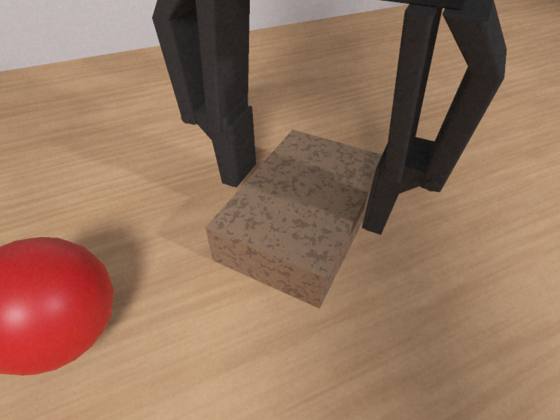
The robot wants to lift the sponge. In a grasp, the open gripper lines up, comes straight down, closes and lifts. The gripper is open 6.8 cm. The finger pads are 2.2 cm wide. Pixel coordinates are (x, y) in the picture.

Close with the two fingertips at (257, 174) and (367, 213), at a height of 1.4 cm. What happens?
It's held firmly, and lifts cleanly.
